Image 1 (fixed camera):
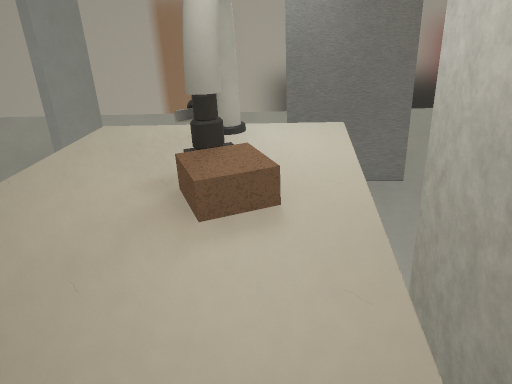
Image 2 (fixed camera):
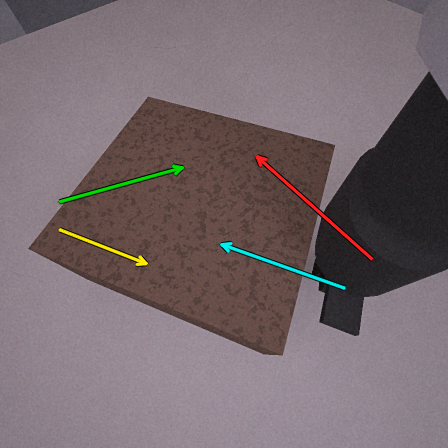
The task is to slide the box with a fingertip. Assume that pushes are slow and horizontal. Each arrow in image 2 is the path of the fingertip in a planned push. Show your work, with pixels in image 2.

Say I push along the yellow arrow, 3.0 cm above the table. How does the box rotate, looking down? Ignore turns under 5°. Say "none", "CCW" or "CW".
Center of mass: (202, 217)
Path: (60, 229) to (146, 263)
Looking along the push, its line passes 4.7 cm right of the center of mass.
Pushing on the right turns it counterclockwise.
Answer: CCW
